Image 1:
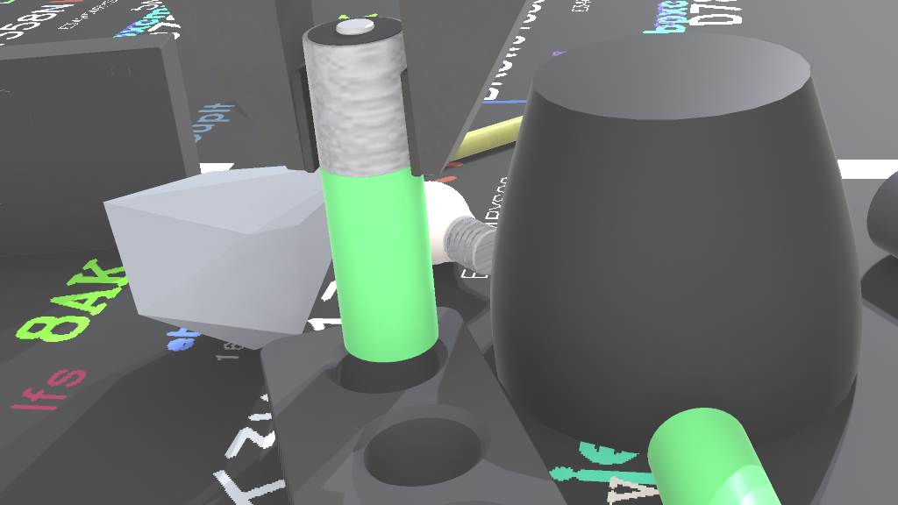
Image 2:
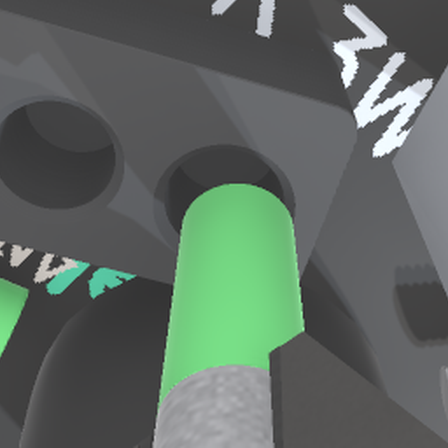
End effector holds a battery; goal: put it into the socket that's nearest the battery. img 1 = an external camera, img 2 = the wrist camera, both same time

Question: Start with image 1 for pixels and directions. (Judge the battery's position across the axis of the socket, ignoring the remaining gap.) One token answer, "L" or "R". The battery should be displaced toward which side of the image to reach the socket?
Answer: L
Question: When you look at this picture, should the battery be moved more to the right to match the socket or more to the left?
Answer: left
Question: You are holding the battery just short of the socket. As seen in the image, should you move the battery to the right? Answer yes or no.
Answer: No
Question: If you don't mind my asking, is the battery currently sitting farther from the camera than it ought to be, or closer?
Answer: farther
